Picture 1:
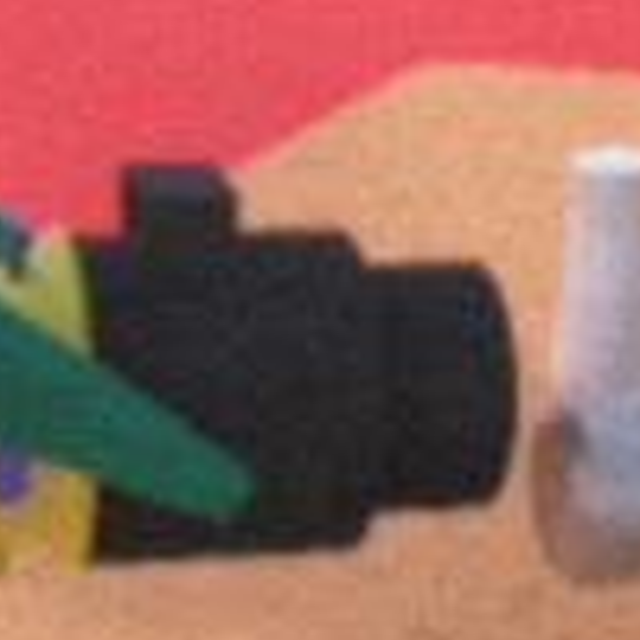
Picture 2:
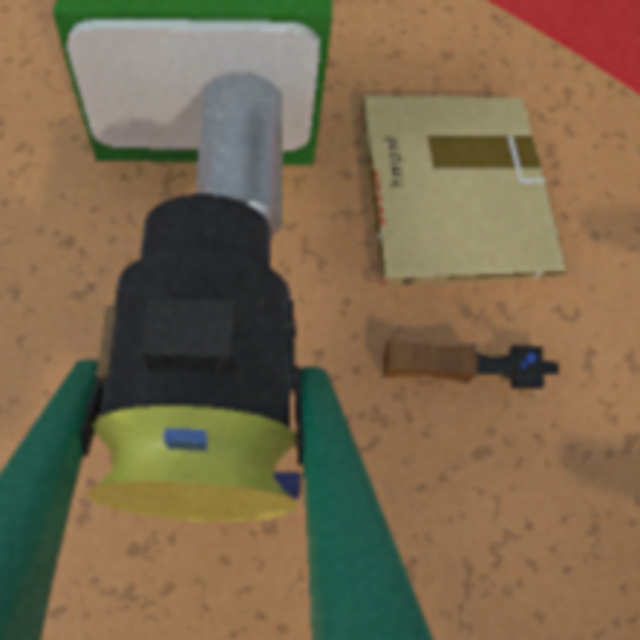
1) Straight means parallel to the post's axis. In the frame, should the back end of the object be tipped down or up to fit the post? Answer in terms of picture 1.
down

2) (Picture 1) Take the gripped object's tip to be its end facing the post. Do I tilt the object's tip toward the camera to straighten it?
Yes.

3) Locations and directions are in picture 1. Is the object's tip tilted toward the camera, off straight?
No.

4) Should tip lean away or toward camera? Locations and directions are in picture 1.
toward

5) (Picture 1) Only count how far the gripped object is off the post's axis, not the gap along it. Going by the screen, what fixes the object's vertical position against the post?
Bring it lower

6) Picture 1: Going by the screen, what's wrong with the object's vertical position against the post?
It's high
